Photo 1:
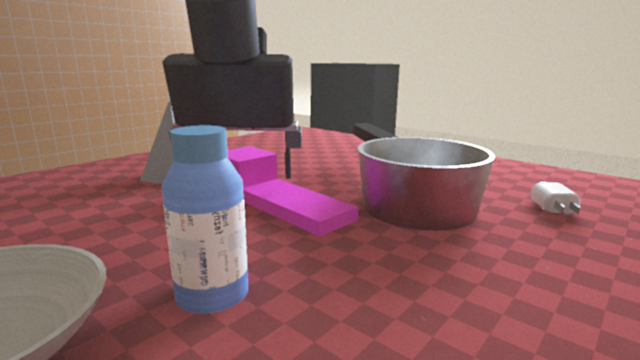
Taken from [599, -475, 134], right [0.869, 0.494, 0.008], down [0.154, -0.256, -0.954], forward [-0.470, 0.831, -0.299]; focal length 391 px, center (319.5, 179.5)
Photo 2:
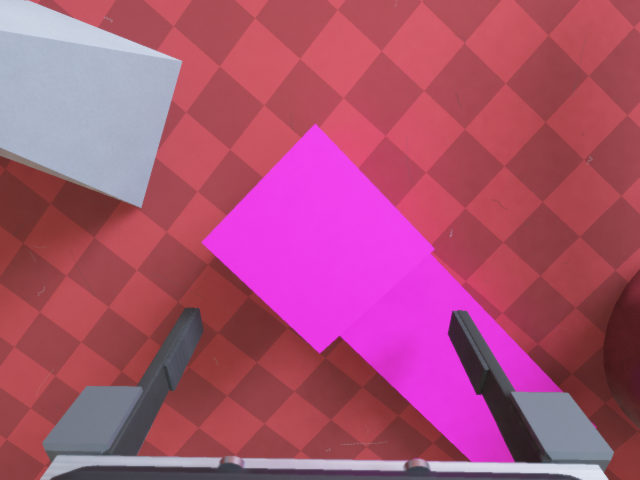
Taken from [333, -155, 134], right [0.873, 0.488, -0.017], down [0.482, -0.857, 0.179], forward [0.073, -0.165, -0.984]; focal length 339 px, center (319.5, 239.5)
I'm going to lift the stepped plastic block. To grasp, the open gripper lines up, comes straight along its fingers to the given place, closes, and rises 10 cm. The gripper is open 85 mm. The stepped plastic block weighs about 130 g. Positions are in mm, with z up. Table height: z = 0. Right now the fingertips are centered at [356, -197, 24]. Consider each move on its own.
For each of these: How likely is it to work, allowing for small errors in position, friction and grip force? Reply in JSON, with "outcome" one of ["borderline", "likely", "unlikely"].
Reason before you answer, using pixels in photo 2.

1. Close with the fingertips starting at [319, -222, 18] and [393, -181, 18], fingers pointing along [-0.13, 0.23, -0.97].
Open fingertips: [203, 323] and [437, 326]
Their height above the table: 18 mm
Way in: clear.
The fingers overlap it by 15 mm from their tips.
They only catch its edge, so the first finger pushes it aside.
Answer: {"outcome": "unlikely"}

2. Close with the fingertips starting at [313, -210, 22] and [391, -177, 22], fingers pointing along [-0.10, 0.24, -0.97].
Open fingertips: [197, 291] and [441, 318]
Their height above the table: 22 mm
Way in: clear.
The fingers overlap it by 18 mm from their tips.
They meet a corner or a slope.
That's too steep for friction to hold.
Answer: {"outcome": "unlikely"}

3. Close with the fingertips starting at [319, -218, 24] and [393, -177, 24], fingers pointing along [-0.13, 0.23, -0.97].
Open fingertips: [201, 319] and [449, 322]
Their height above the table: 24 mm
Way in: clear.
The fingers overlap it by 15 mm from their tips.
They meet a corner or a slope.
That's too steep for friction to hold.
Answer: {"outcome": "unlikely"}

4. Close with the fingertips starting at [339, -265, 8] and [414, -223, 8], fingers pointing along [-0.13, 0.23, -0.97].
Open fingertips: [212, 417] and [415, 420]
Their height above the table: 8 mm
Way in: a finger hits the stepped plastic block at [430, 421].
Answer: {"outcome": "unlikely"}
